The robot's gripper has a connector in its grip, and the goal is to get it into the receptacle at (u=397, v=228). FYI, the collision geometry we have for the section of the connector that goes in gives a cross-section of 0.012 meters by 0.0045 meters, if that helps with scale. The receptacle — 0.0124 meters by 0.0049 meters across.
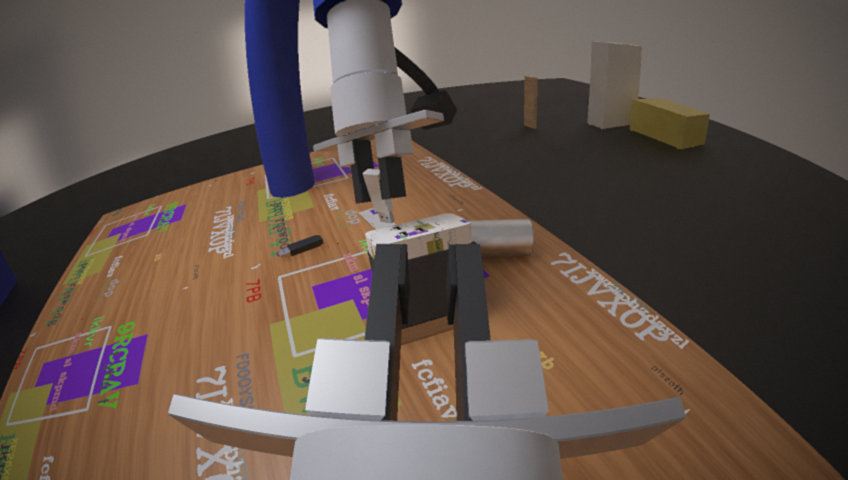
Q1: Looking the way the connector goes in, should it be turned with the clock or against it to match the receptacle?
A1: With it
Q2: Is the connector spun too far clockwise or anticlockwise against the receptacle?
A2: anticlockwise
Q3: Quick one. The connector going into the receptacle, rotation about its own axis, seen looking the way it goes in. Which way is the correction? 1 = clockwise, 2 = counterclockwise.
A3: 1
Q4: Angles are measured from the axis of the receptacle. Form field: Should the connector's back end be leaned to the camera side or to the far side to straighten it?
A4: The back end should be leaned 20° to the far side.
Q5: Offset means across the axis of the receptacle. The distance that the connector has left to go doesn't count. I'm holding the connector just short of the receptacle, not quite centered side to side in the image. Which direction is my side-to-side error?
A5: Leftward.
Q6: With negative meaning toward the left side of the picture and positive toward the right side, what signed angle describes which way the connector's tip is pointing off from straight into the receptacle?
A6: +5°
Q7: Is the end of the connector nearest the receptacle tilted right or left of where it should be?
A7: right
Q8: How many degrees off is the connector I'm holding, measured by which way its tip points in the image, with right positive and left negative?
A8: 5°
